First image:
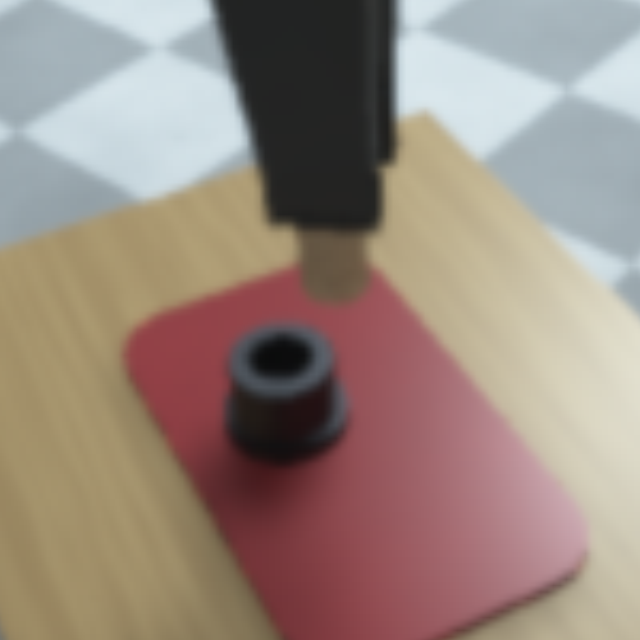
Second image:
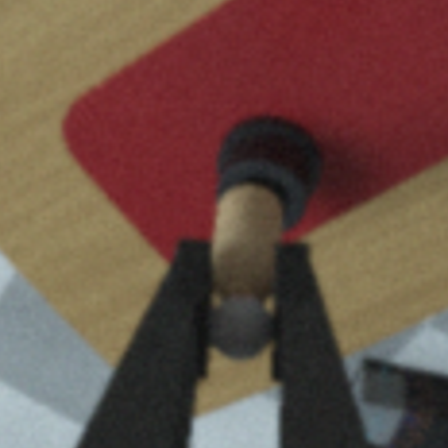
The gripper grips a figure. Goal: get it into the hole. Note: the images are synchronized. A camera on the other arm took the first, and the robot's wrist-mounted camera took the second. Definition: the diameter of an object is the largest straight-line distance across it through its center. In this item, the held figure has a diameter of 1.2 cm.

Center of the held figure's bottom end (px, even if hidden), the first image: (335, 282)
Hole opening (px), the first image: (280, 357)
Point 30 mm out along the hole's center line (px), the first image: (268, 229)
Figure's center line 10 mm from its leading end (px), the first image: (332, 241)
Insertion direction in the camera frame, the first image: [0.02, 0.74, 0.67]
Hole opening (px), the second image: (261, 200)
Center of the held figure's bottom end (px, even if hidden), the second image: (250, 210)
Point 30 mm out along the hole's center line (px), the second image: (240, 288)
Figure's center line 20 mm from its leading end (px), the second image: (244, 276)
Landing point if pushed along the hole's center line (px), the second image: (263, 156)
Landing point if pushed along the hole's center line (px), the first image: (340, 364)
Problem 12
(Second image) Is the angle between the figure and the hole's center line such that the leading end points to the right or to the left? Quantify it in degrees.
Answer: Left, 5°
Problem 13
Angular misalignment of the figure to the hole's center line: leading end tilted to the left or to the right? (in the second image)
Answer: Left
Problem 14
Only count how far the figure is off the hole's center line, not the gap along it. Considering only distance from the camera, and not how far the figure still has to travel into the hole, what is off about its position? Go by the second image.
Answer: It is too close to the camera
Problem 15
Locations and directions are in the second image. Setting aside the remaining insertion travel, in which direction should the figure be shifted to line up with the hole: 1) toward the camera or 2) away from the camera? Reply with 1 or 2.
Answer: 2
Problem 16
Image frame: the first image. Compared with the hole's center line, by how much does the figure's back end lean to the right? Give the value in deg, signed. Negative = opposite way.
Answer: -1
